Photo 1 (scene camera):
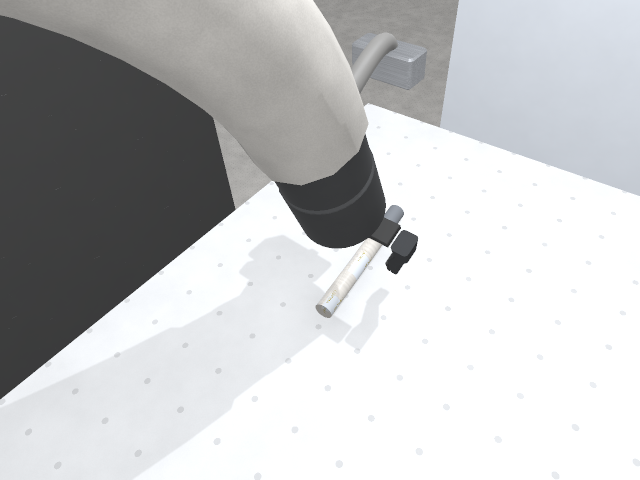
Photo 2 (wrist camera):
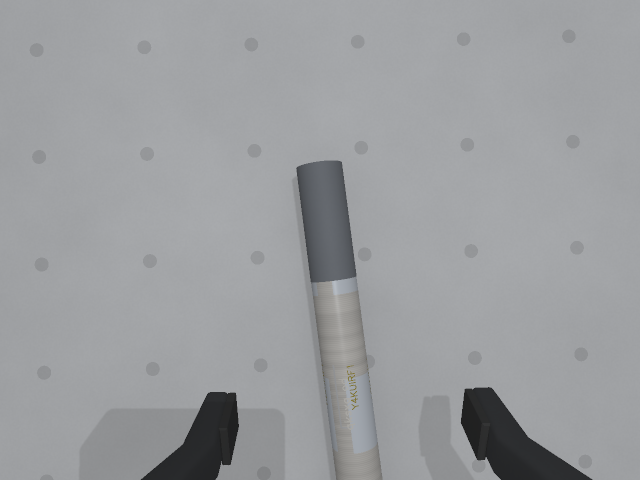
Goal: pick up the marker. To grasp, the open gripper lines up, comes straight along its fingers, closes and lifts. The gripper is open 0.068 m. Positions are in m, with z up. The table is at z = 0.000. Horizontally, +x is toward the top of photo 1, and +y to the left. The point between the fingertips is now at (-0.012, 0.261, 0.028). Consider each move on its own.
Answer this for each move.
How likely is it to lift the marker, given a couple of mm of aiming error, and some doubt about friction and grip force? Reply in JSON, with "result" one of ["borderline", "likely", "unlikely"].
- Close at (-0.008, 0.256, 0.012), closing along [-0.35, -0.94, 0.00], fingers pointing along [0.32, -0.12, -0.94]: {"result": "borderline"}
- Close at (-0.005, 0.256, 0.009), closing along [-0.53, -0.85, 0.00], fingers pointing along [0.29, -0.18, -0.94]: {"result": "likely"}
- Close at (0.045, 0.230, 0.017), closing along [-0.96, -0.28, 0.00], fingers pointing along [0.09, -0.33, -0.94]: {"result": "unlikely"}
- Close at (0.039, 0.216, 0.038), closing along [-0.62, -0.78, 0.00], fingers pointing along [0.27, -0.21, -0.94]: {"result": "unlikely"}
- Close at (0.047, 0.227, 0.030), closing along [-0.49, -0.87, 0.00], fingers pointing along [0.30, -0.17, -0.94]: {"result": "unlikely"}
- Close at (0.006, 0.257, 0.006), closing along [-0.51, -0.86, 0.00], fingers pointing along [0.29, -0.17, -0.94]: {"result": "likely"}
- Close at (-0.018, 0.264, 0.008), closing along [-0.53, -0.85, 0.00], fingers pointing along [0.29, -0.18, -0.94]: {"result": "likely"}
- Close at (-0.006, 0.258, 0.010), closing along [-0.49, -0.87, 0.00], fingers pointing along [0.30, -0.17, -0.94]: {"result": "likely"}
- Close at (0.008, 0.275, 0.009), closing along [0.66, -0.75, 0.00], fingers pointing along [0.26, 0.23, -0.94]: {"result": "unlikely"}
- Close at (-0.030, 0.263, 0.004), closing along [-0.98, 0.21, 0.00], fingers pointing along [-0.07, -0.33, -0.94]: {"result": "unlikely"}
